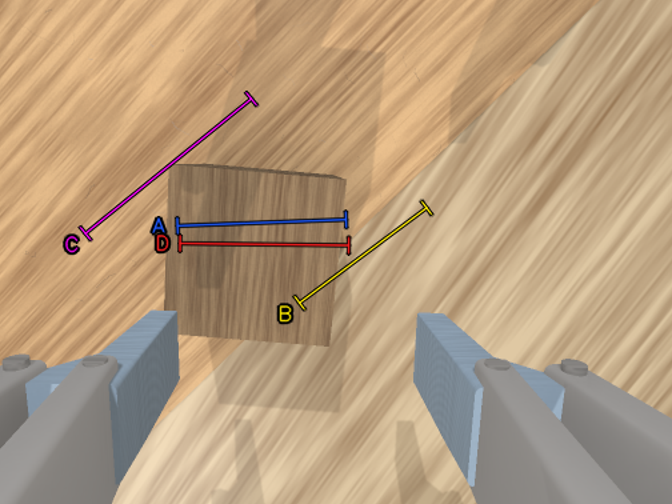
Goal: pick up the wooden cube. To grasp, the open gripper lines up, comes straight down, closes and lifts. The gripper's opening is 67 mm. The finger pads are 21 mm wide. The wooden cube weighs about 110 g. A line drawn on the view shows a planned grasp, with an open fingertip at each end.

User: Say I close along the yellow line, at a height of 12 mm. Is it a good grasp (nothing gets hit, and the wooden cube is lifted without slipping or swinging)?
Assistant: No.
